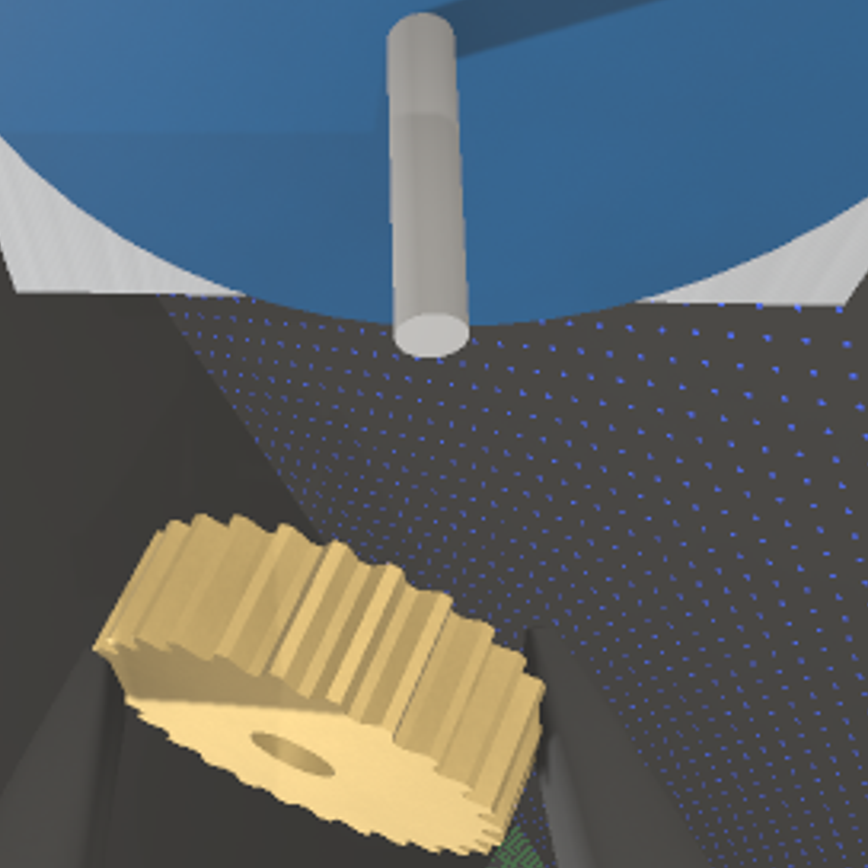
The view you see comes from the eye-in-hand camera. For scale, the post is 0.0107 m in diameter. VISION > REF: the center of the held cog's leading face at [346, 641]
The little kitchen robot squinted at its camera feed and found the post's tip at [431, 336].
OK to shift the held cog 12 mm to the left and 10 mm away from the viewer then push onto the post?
Not yet. That move goes the wrong way. Tilt the held cog's back end 24° to the right and 2° away from the viewer, pivoting on its leading end. Move the held cog 12 mm to the right and 10 mm away from the viewer. Then slide it straight on.
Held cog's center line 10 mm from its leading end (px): [312, 712]
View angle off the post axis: 55°
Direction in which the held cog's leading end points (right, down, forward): [0.40, -0.86, 0.33]
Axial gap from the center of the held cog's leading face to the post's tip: 51 mm
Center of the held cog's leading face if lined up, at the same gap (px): [444, 667]
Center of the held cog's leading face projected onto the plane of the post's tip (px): [343, 294]
